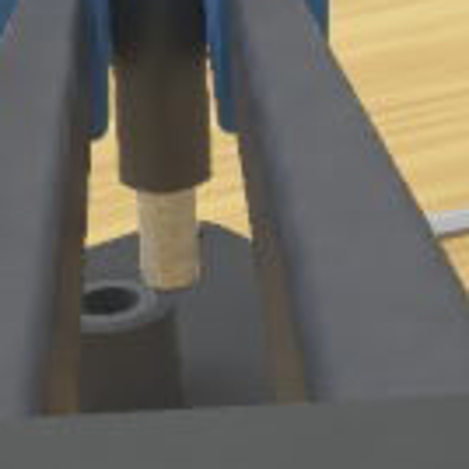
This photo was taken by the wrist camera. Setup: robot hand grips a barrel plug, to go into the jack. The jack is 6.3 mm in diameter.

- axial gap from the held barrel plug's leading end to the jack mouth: 2.7 mm
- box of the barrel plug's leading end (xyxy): [150, 274, 190, 292]
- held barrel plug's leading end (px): [170, 283]

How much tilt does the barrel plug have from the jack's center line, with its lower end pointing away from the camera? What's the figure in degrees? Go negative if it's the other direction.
1
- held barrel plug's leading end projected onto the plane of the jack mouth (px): [172, 310]

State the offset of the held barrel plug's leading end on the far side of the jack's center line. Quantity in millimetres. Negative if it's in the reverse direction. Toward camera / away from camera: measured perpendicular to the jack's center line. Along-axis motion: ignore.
-3.4

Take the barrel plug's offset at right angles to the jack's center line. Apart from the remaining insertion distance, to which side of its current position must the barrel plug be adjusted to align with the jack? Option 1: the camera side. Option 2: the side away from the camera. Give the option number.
2
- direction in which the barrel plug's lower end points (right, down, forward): [0.04, 0.98, 0.20]

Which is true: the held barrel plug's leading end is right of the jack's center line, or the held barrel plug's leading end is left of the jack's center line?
right

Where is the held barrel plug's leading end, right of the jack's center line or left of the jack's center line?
right

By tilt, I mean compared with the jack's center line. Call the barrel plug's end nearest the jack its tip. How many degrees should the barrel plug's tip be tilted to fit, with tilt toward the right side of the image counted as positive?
2°
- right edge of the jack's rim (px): [139, 298]
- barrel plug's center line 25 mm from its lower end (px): [158, 31]
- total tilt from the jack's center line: 2°
